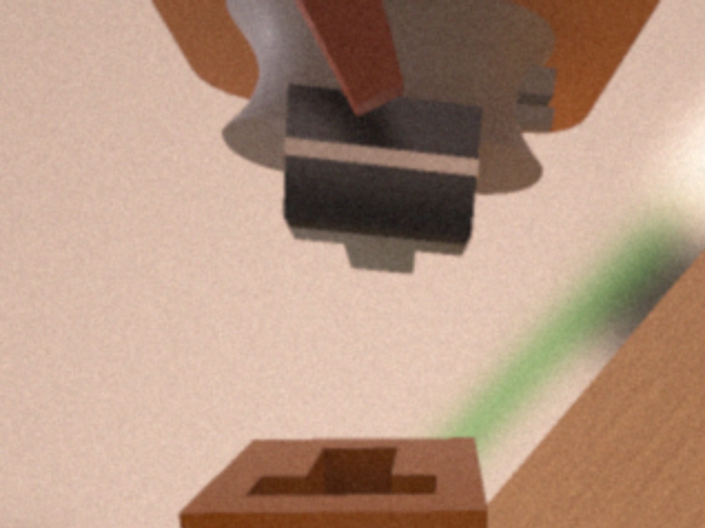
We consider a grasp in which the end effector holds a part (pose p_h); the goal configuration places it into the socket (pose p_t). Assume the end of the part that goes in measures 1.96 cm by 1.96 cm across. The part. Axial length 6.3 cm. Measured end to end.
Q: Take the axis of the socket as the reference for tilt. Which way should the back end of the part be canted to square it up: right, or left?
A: It should be canted left.
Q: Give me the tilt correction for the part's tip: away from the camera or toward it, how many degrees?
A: Away from the camera, 11.6°
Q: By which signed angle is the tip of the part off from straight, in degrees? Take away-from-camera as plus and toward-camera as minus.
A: -11.6°
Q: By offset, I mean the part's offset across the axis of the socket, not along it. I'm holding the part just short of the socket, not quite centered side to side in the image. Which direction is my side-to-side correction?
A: Leftward.
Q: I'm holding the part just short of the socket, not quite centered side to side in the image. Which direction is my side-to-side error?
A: Rightward.
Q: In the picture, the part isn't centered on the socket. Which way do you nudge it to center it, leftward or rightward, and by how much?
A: Leftward, 4.7 mm
